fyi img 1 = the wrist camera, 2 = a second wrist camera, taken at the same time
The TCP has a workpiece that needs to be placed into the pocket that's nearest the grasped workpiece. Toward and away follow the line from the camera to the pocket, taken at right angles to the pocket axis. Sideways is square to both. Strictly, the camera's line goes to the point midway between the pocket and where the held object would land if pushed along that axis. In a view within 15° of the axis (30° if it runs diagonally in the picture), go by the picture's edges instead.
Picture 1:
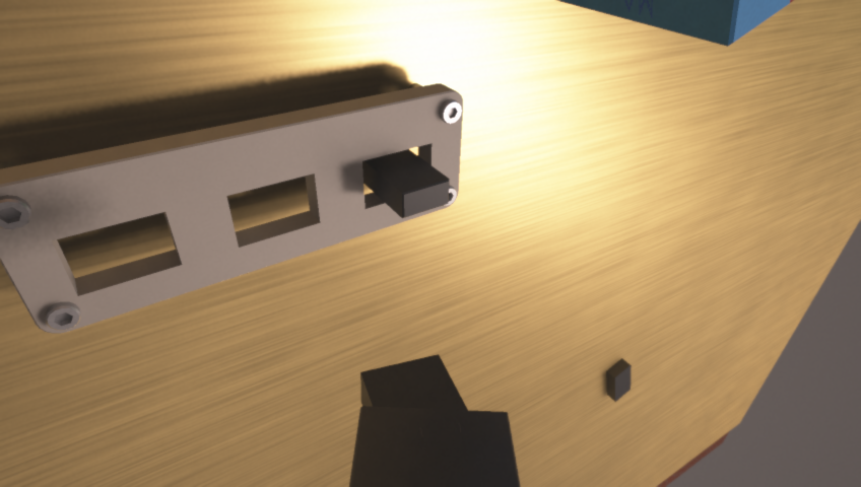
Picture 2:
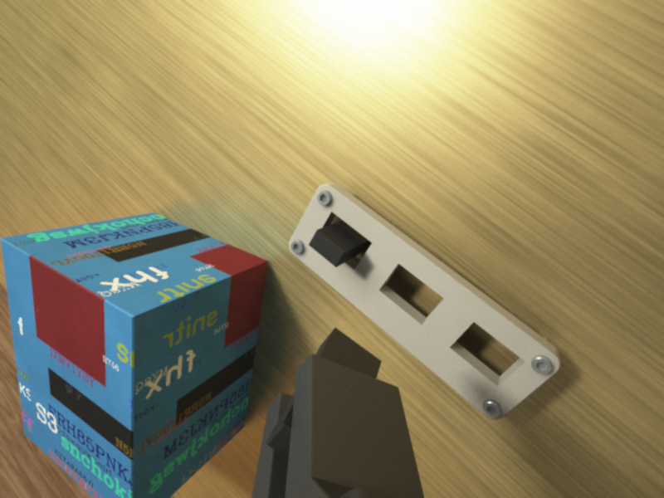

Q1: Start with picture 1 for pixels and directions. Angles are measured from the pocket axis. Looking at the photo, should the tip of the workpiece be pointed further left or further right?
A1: It should be pointed further left.
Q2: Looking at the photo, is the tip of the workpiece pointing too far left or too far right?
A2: It's pointing too far right.
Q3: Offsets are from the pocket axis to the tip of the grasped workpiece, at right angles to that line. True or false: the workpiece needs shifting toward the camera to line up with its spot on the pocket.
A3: True
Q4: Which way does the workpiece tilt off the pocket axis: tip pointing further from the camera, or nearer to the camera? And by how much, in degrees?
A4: 6 deg further
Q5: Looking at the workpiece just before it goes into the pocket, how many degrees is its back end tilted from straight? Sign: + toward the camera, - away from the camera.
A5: +6°
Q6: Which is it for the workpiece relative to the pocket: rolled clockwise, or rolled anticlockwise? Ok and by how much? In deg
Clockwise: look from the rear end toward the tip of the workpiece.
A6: 3 deg clockwise
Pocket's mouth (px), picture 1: (276, 210)
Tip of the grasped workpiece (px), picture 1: (399, 376)
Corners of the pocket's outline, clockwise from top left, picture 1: (226, 195), (314, 173), (320, 222), (238, 247)
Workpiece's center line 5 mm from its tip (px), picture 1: (407, 396)
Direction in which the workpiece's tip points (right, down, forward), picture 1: [-0.35, -0.53, 0.77]
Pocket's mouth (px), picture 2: (410, 294)
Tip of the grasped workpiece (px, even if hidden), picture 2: (350, 352)
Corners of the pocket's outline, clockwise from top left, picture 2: (398, 263), (444, 298), (421, 324), (378, 290)
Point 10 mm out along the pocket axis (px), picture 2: (402, 302)
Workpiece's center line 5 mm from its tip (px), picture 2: (345, 363)
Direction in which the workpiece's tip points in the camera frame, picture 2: [0.31, -0.37, 0.88]
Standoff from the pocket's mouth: 59.9 mm
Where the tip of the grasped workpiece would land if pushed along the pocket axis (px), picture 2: (414, 283)
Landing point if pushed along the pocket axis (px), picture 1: (284, 224)
